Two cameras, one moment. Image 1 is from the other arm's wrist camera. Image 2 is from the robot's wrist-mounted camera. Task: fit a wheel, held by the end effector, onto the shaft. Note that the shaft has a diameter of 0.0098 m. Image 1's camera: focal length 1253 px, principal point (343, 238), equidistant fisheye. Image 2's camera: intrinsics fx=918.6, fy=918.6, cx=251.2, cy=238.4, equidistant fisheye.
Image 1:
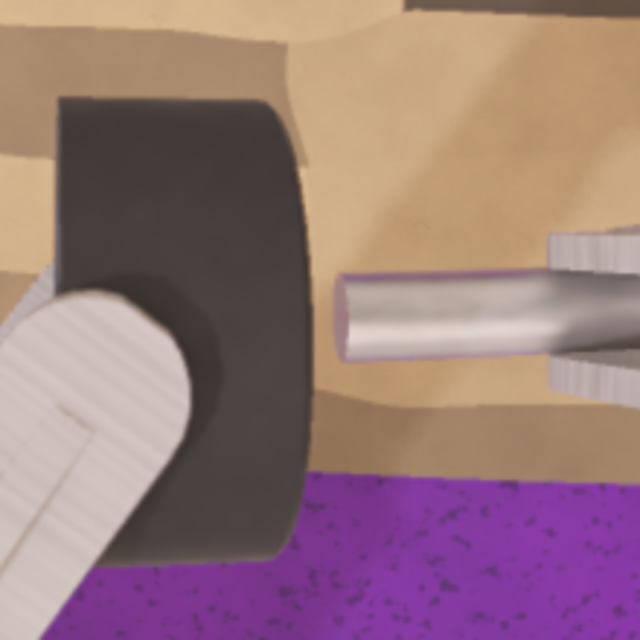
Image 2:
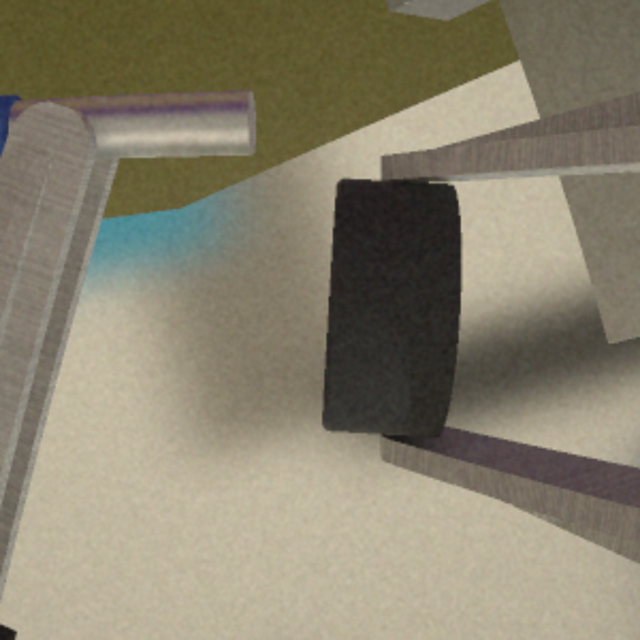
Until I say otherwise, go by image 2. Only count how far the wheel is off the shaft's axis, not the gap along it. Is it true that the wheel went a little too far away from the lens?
Yes
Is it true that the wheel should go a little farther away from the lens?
No
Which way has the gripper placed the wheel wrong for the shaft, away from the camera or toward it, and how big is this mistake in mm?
Away from the camera, 2.7 mm.
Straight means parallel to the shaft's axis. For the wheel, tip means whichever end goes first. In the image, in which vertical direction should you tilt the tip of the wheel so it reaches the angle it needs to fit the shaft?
Down
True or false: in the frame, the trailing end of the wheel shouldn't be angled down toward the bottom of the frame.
True
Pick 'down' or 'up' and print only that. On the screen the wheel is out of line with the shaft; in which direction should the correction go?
up
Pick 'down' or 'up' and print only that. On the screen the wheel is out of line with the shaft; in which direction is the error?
down
